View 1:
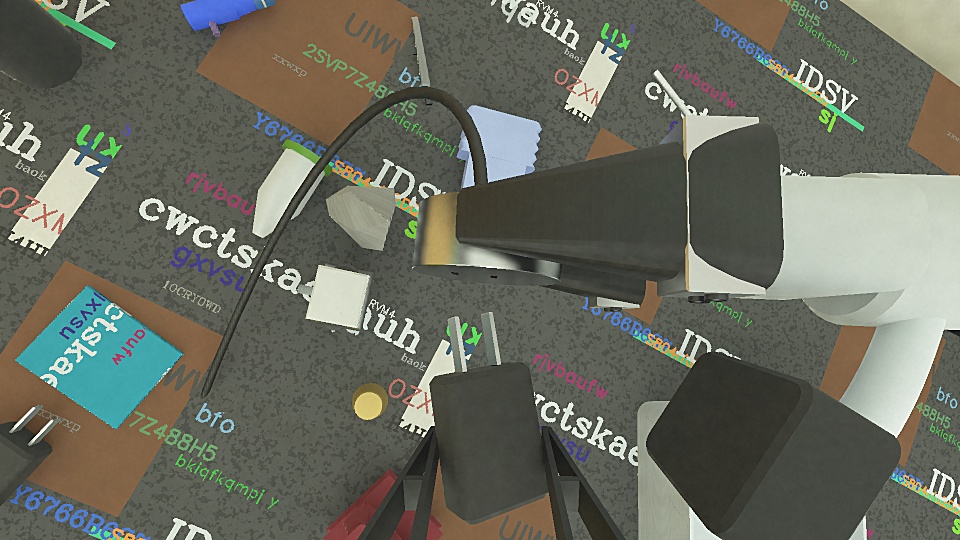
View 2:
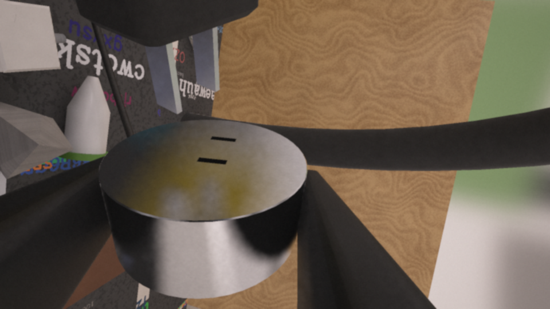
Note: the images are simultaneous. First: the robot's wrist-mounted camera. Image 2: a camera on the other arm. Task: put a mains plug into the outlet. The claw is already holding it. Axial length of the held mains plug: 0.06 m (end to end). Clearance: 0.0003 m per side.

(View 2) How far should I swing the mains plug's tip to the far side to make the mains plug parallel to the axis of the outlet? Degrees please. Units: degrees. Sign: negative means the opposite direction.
-14
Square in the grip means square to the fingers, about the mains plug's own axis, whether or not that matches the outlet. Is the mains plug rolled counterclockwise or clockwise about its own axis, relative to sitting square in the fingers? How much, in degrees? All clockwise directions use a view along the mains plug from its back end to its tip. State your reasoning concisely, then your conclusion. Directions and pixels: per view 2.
Across its tip, its midline runs from (167, 110) to (210, 86)
Square in the fingers, that would run from (180, 114) to (198, 83)
So it's rolled about 28° clockwise
Final answer: clockwise, 28 degrees
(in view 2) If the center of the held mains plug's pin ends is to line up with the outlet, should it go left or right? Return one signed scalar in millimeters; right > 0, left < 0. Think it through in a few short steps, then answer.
Tip at (190, 97), outlet at (218, 149)
Gap along the axis ≈ 12.9 mm
Pushed straight in, it lands at (192, 145)
Its miss has a component of 25.5 px left
Scale that way ≈ 3.93 px/mm
Offset = 25.5 / 3.93 = 6.5 mm
Final answer: 6.5
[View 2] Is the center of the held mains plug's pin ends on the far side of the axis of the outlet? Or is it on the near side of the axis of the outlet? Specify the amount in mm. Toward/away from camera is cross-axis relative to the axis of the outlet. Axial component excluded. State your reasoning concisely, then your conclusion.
View 2: tip at (190, 97), outlet at (218, 149)
View 1: tip at (470, 315), outlet at (474, 275)
Let g be the gap along the axis, d the offset away from view 2's camera, and s the offset to the right in view 2
s ≈ -6.5 mm
In view 2 it looks 12.5 mm out along the axis: 0.89 g + 0.46 d + 0.02 s = 12.5
In view 1 it looks -0.3 mm across the axis (right is positive): -0.95 d - 0.32 s = -0.3
Solving: g = 12.9 mm, d = 2.5 mm
Final answer: far side, 2.5 mm
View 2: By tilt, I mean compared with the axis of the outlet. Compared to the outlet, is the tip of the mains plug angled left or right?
Right.
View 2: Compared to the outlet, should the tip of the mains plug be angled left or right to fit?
Left.
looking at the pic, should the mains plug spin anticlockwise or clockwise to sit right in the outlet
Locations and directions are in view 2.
anticlockwise
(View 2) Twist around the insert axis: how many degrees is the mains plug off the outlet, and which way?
28°, clockwise
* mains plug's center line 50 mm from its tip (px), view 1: (493, 469)
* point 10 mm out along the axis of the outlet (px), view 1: (471, 305)
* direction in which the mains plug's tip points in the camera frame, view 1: [-0.16, -0.98, 0.15]
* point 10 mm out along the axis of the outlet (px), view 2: (218, 112)
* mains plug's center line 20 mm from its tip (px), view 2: (179, 8)
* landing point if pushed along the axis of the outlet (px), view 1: (473, 277)
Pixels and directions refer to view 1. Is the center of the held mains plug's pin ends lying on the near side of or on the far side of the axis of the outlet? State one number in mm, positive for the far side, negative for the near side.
7.0
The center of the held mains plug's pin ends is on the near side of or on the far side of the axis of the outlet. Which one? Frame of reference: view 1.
far side
